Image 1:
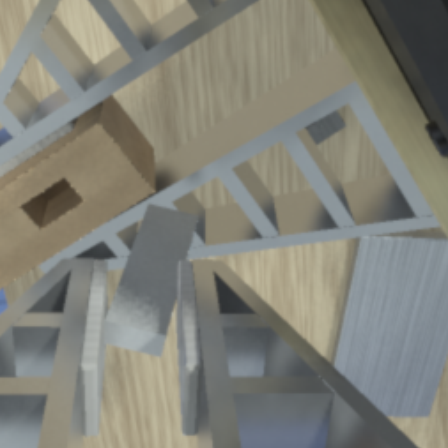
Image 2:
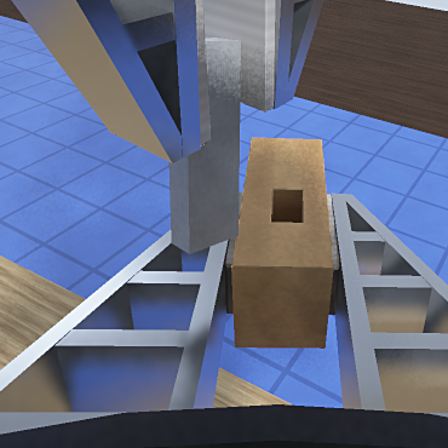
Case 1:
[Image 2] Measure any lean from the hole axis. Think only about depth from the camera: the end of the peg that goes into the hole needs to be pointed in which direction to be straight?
Away from the camera
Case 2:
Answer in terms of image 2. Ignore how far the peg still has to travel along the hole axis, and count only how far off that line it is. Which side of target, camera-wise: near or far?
Near.
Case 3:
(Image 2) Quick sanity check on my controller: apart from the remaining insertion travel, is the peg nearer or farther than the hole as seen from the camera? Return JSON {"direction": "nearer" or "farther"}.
{"direction": "nearer"}
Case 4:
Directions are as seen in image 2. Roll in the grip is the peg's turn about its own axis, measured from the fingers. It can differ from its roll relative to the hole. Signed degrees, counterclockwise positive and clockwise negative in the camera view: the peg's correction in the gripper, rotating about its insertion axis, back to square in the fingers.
7°
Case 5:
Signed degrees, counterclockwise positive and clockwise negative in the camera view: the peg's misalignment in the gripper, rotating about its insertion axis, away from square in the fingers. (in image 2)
-7°
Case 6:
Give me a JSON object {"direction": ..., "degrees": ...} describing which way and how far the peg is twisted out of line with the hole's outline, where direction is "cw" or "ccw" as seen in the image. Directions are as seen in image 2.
{"direction": "cw", "degrees": 45}
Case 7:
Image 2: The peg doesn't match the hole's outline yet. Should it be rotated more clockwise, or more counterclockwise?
It should be rotated more counterclockwise.
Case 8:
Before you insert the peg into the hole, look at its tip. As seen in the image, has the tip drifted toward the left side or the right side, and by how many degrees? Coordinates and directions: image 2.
The left side, 2 degrees
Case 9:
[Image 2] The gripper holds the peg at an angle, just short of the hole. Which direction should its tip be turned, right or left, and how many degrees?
Right, 2 degrees
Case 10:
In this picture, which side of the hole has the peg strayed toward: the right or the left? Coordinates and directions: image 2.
It has strayed toward the left.
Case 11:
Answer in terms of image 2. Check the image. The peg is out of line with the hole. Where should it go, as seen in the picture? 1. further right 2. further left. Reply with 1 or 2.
1
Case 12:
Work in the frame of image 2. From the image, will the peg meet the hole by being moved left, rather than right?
No
